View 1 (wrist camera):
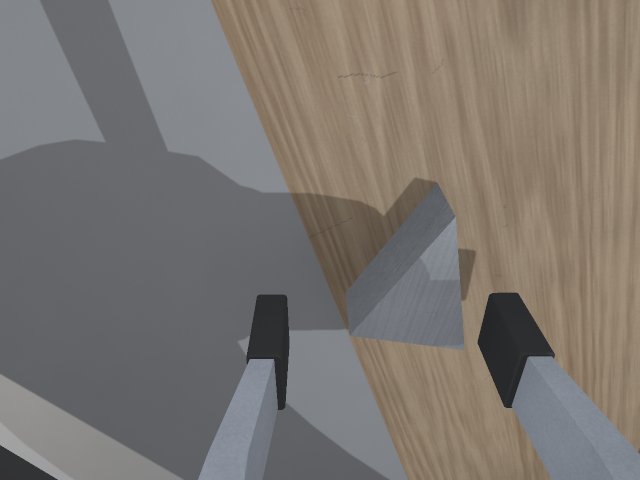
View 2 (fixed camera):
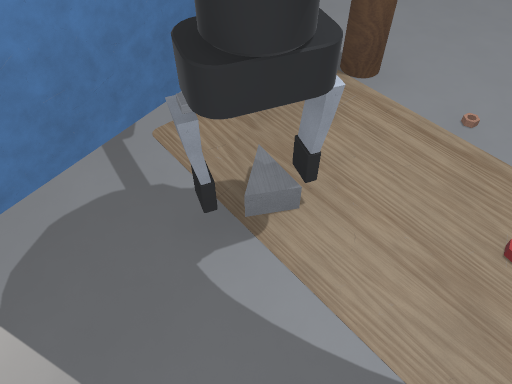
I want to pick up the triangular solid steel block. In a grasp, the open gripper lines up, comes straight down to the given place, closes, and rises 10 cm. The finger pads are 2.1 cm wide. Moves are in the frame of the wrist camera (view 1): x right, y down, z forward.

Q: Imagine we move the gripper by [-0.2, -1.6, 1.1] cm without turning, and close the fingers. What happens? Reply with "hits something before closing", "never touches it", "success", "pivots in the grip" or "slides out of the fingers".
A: success

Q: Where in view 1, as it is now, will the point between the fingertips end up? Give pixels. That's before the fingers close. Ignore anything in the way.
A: [376, 270]

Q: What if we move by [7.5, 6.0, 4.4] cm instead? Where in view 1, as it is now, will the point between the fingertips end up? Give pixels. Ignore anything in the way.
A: [541, 436]

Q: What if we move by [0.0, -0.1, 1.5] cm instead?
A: [379, 310]
